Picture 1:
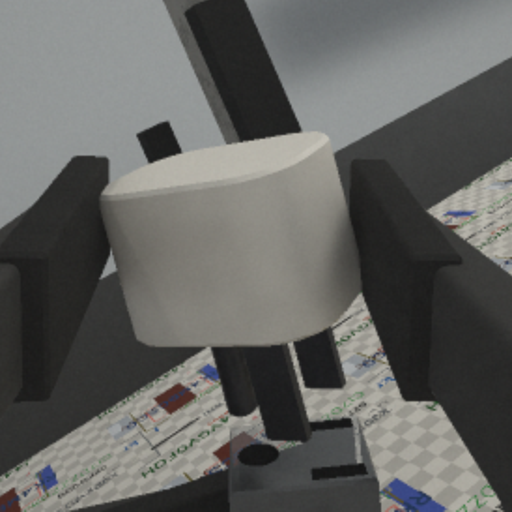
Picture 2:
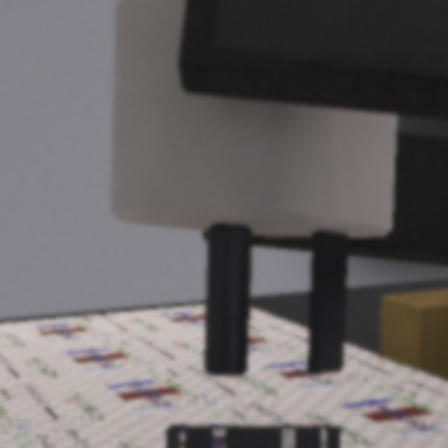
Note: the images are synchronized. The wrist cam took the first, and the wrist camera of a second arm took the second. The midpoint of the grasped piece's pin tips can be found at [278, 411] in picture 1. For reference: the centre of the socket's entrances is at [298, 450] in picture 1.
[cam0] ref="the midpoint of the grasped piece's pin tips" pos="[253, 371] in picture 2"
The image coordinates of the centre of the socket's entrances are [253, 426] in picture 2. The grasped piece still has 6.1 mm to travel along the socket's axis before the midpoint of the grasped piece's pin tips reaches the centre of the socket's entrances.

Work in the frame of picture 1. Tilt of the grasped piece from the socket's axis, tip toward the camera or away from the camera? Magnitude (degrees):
2 degrees away

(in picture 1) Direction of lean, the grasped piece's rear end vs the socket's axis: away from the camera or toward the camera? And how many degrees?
2 degrees toward
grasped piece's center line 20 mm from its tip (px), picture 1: [242, 281]
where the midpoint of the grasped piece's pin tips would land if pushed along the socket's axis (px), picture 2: [253, 426]

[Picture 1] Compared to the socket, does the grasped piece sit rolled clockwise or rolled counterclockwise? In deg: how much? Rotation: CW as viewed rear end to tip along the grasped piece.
30 degrees clockwise
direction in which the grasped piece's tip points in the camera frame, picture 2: [-0.03, 1.00, 0.08]

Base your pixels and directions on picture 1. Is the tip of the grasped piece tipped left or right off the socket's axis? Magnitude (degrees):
10 degrees right

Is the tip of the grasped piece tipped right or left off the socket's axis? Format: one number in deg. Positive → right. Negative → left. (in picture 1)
10
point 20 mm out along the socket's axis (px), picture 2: [254, 253]
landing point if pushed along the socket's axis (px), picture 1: [281, 452]
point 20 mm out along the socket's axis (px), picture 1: [286, 315]

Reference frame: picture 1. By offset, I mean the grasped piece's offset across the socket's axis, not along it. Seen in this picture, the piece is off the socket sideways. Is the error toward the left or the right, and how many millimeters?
Toward the left, 2.4 mm

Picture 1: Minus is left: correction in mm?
2.4 mm
